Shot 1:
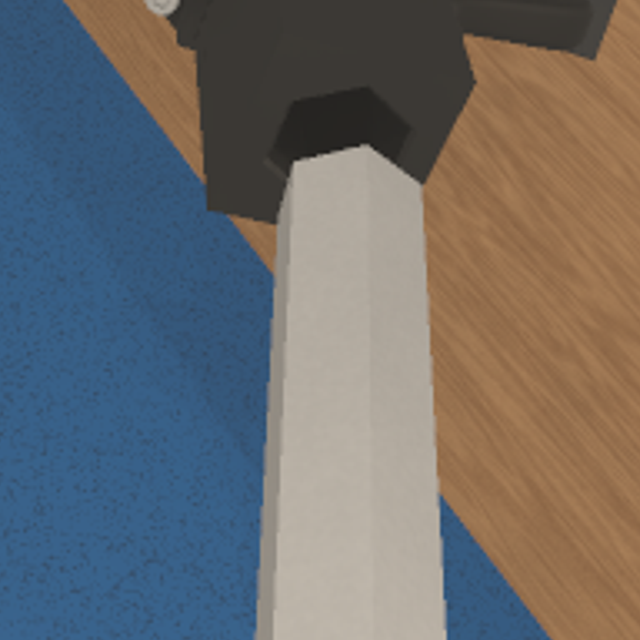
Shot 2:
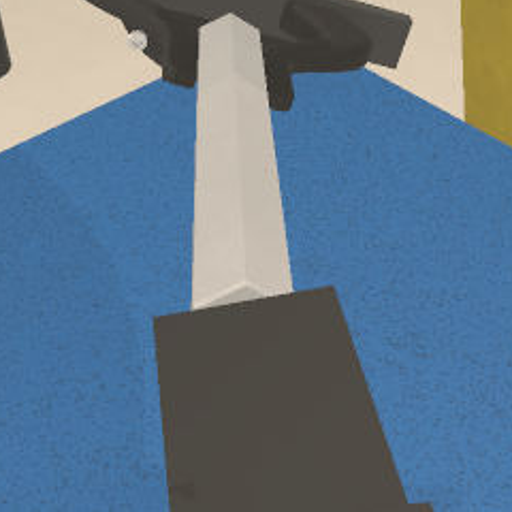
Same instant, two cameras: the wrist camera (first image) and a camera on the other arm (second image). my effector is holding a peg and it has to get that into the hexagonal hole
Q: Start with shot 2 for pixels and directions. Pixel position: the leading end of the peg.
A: (242, 332)
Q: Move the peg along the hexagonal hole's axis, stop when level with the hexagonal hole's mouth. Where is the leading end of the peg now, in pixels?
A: (252, 379)
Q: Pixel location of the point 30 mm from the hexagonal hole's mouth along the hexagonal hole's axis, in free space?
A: (220, 227)
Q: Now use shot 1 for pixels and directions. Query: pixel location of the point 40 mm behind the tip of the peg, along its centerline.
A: (349, 549)
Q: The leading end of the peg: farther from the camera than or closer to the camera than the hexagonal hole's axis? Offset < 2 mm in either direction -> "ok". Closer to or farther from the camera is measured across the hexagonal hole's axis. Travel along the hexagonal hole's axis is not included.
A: ok
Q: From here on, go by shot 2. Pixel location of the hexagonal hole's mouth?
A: (251, 380)
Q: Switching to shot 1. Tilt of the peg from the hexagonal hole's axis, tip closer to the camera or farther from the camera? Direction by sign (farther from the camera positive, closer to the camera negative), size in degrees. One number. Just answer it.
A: -1
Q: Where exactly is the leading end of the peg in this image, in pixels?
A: (349, 198)
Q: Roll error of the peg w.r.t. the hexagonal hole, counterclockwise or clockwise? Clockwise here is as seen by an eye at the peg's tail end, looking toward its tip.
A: counterclockwise
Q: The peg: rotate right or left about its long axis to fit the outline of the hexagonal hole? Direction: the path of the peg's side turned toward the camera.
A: right
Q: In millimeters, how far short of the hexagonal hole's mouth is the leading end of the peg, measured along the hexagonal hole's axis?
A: 8 mm
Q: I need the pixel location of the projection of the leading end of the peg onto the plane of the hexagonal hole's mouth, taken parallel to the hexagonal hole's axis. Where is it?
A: (339, 146)
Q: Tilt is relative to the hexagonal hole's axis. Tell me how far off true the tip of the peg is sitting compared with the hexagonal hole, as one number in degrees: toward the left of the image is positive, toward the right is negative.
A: -7°
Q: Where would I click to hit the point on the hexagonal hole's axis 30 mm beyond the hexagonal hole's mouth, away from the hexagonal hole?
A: (381, 363)
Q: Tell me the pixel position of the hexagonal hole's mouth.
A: (339, 147)
